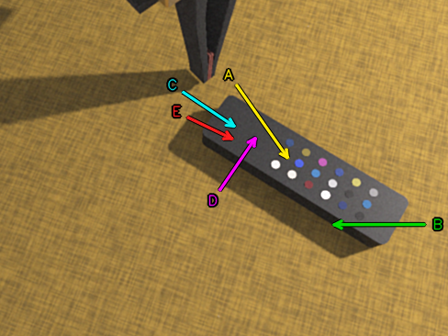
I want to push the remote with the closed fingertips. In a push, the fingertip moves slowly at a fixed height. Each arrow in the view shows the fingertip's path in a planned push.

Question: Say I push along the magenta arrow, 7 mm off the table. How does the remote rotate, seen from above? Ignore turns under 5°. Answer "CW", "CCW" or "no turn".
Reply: CW

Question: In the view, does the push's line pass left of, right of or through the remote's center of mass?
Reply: Left of it

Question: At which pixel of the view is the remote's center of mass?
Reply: [299, 169]

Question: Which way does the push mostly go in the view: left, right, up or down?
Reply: up

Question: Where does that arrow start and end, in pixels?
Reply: From [219, 189] to [255, 138]
